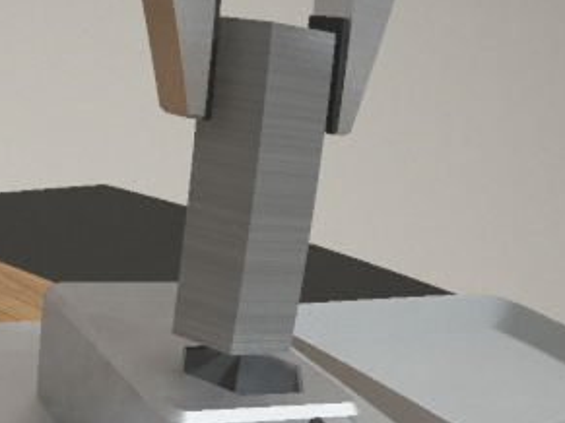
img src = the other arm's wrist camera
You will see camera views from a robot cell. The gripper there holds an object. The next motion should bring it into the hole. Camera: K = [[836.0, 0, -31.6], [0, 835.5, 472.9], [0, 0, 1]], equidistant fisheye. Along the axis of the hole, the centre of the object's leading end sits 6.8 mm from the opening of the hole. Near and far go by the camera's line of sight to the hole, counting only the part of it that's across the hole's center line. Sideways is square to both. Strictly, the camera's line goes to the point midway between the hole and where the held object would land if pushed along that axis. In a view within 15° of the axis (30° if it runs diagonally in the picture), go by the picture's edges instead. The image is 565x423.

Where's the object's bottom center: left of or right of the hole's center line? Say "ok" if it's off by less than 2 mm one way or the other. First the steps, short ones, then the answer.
Bottom at (231, 332), hole at (242, 368)
Gap along the axis ≈ 6.8 mm
Pushed straight in, it lands at (226, 362)
Its miss has a component of 16.8 px left
Scale that way ≈ 4.64 px/mm
Offset = 16.8 / 4.64 = 3.6 mm
Final answer: Left
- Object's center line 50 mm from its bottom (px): (261, 95)
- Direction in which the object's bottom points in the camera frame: [-0.03, 0.87, 0.50]
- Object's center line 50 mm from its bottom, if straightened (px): (261, 95)
